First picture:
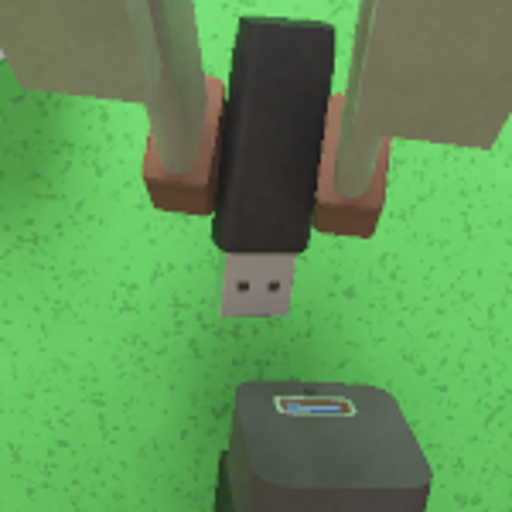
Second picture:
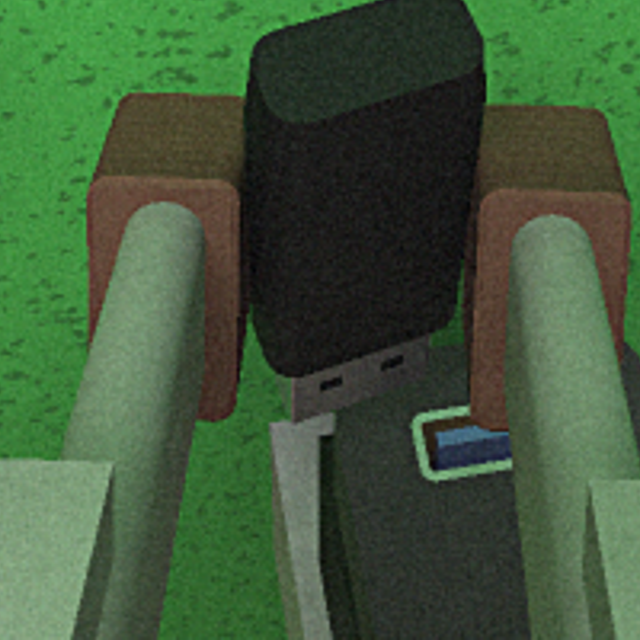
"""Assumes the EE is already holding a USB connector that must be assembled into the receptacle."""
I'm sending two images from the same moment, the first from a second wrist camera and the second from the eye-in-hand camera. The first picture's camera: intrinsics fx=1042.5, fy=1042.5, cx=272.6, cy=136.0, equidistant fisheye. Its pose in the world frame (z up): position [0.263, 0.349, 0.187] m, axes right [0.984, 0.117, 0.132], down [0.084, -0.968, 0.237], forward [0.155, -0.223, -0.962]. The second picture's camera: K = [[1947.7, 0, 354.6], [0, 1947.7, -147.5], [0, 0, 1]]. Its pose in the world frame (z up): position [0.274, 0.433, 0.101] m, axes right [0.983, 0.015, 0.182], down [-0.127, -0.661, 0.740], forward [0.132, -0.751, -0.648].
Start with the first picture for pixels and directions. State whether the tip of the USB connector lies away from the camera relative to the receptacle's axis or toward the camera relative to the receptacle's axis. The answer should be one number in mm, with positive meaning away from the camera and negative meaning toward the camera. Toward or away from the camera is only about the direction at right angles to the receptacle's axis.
-3.4
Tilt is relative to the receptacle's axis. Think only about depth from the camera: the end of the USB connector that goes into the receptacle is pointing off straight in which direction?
Away from the camera
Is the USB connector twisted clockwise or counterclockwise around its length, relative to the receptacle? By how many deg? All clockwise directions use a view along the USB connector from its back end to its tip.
10° counterclockwise
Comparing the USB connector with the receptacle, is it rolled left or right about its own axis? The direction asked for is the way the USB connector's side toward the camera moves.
right
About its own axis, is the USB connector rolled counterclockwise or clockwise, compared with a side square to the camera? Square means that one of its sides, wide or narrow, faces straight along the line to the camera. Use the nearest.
counterclockwise
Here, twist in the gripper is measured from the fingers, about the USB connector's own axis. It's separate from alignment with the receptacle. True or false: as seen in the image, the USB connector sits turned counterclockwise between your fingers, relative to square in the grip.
True
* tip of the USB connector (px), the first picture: (250, 311)
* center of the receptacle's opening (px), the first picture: (314, 406)
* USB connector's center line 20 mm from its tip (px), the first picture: (265, 199)
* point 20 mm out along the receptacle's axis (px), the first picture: (330, 302)
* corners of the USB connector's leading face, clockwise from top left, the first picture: (212, 306), (280, 305), (288, 316), (219, 318)
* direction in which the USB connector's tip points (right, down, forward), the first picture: [-0.13, 0.96, 0.26]
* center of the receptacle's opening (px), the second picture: (491, 436)
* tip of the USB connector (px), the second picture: (350, 378)
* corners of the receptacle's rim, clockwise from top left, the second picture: (419, 422), (551, 400), (564, 450), (430, 473)
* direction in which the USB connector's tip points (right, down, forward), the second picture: [-0.02, 0.63, 0.77]
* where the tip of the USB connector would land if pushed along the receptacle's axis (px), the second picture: (347, 468)
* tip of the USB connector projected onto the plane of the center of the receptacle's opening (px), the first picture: (239, 404)
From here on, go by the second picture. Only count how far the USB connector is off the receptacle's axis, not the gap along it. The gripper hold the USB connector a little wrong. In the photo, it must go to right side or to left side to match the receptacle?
Right side
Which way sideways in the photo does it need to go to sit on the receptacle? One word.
right
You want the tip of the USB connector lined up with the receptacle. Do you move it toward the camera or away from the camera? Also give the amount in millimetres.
4.6 mm away
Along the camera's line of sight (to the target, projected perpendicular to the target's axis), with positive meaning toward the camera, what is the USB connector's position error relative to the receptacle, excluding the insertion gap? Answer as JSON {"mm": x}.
{"mm": 4.6}
